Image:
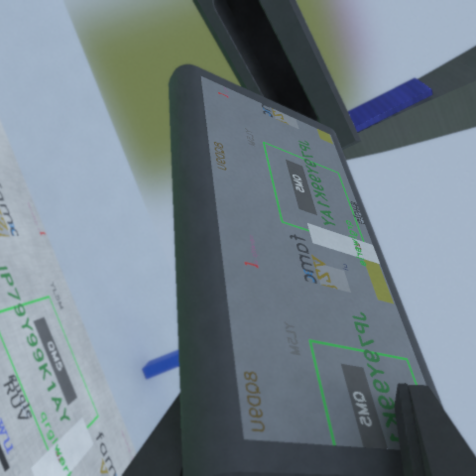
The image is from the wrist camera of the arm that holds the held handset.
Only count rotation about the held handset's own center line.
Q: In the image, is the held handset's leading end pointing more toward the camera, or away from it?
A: away
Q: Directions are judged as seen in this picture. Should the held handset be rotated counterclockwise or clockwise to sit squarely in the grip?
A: counterclockwise
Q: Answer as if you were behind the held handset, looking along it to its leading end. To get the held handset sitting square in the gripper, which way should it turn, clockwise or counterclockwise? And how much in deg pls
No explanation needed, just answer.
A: 33 degrees counterclockwise
